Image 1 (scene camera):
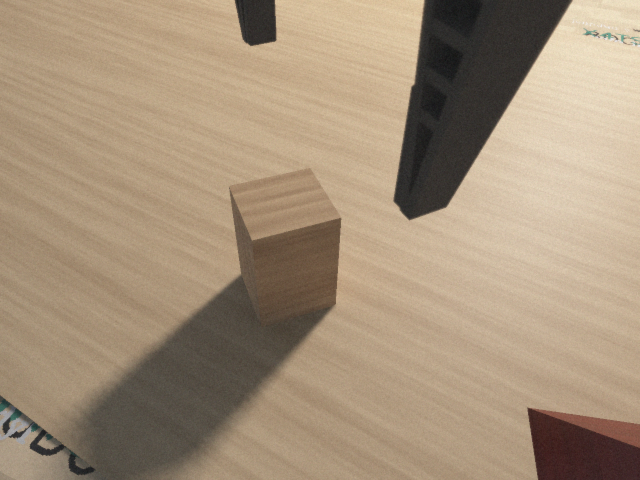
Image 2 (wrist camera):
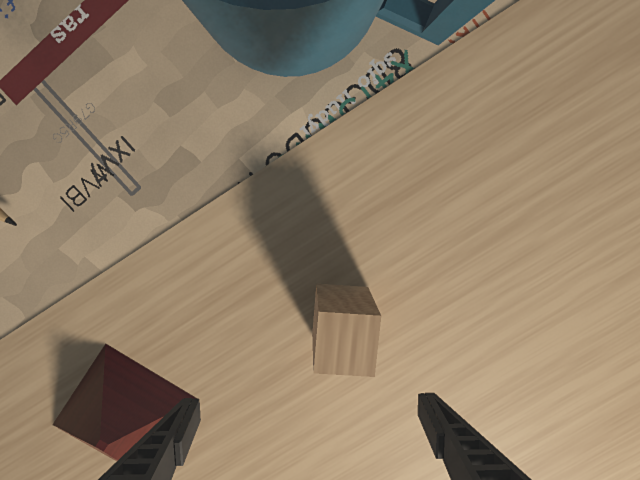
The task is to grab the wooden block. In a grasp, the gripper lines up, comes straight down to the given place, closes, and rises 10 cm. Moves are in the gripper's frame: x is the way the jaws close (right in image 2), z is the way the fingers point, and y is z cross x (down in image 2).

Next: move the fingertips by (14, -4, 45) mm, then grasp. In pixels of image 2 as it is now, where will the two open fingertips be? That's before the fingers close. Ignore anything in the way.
(258, 341) and (426, 338)

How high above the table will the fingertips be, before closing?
35 mm

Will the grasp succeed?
Yes.

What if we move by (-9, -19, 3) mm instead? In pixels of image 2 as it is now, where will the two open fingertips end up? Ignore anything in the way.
(170, 350) and (388, 345)

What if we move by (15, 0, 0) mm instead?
(246, 408) and (462, 402)

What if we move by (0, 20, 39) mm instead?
(224, 401) and (394, 397)

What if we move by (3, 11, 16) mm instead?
(221, 412) and (415, 408)

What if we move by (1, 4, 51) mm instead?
(229, 353) and (392, 349)

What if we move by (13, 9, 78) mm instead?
(262, 338) and (405, 335)

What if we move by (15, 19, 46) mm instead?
(262, 391) and (426, 387)
